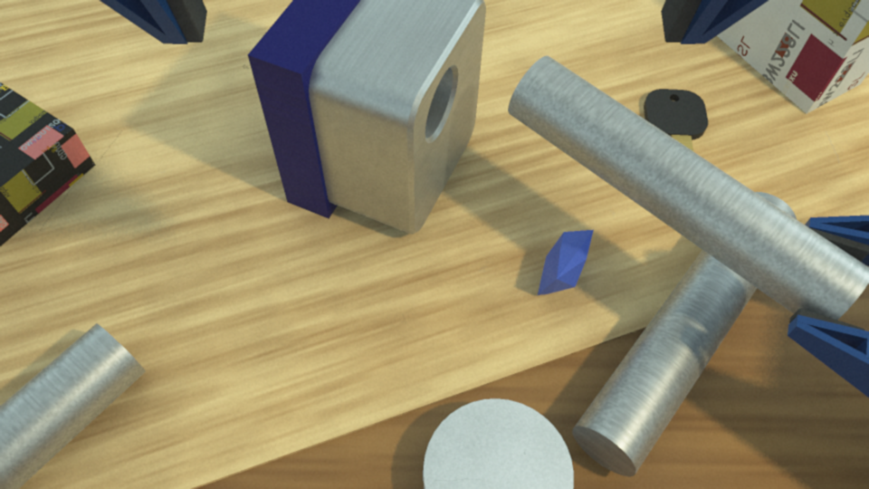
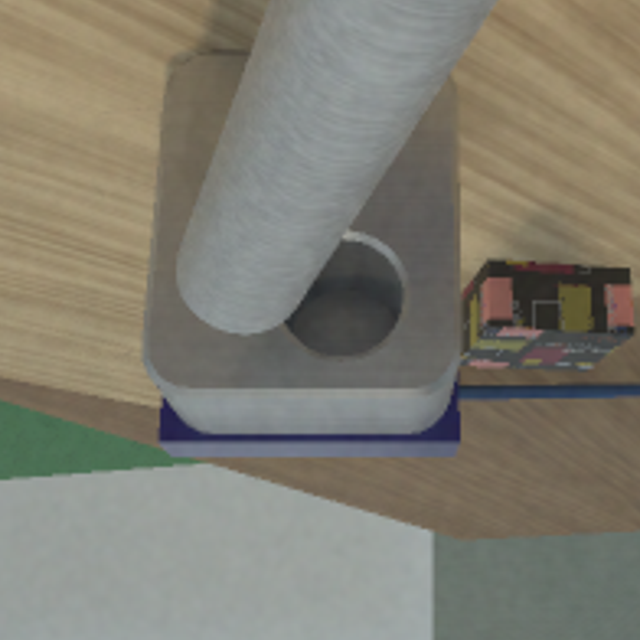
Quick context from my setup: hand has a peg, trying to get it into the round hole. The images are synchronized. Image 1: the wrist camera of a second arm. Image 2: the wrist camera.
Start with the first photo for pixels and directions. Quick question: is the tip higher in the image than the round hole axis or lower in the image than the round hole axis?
higher
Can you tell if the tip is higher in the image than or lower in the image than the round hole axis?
higher
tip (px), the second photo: [241, 272]
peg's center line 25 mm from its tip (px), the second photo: [274, 207]
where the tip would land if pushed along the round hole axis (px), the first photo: [462, 63]
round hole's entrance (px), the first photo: [442, 104]
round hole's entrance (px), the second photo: [341, 294]
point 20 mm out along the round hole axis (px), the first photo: [501, 125]
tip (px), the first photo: [529, 85]
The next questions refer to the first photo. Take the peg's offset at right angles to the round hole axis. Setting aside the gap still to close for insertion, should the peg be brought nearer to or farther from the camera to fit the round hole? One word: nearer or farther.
nearer
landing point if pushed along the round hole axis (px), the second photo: [255, 313]
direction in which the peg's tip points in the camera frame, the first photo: [-0.75, -0.60, 0.28]
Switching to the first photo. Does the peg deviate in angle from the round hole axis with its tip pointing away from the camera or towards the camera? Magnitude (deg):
8° away
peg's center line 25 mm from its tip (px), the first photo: [594, 130]
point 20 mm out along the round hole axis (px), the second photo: [338, 257]
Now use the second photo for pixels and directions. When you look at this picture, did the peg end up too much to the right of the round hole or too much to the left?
left
